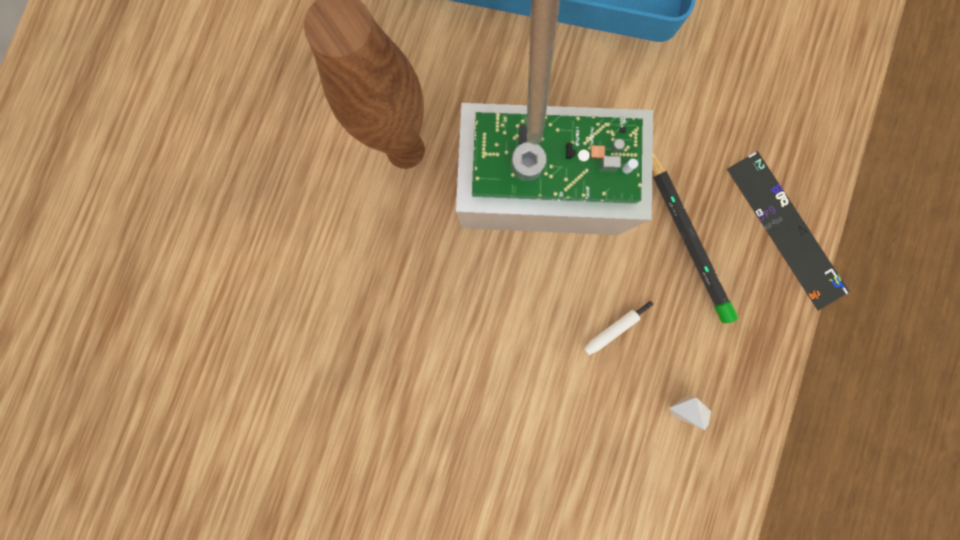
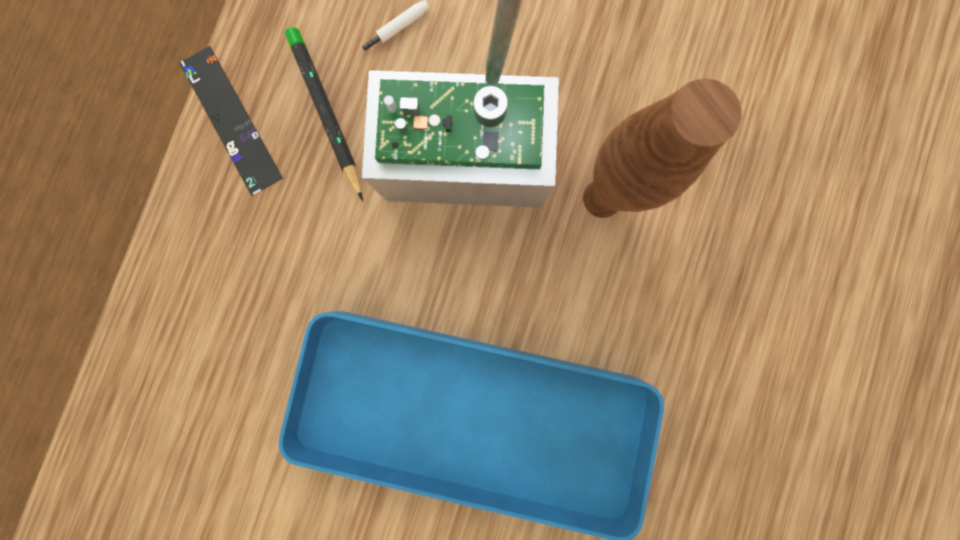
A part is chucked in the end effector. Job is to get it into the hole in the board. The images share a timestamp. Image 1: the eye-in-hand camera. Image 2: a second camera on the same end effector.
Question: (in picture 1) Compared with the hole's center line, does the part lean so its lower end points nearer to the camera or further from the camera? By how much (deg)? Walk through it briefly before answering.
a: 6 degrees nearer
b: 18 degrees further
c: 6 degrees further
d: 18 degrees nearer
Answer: If it were straight, the part would be seen about 24° from end-on
It's seen about 30° from end-on
Its back end leans 30 - 24 = 6° further from the camera, so its lower end points nearer to the camera
So: a
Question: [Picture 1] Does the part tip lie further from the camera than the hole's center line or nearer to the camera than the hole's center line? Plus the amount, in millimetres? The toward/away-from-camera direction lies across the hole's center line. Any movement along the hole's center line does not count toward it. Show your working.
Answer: Picture 1: lower end at [534, 137], hole at [529, 158]
Picture 2: lower end at [492, 77], hole at [490, 102]
Let g be the gap along the axis, d the offset away from picture 1's camera, and s the offset to the right in picture 1
s ≈ -0.5 mm
In picture 1 it looks 9.2 mm out along the axis: 0.36 g + 0.93 d = 9.2
In picture 2 it looks 10.4 mm out along the axis: 0.47 g - 0.85 d + 0.24 s = 10.4
Solving: g = 23.7 mm, d = 0.7 mm
So: 0.7 mm further
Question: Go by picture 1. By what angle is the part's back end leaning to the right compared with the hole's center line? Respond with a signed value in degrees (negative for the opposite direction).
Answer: -7
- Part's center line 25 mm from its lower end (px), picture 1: [537, 103]
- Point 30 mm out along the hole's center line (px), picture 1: [537, 133]
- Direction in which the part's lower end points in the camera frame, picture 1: [0.10, 0.20, 0.98]
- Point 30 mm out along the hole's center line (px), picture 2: [491, 67]
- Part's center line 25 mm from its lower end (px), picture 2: [498, 49]
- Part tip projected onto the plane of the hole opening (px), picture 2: [491, 103]
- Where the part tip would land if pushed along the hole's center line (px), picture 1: [528, 156]
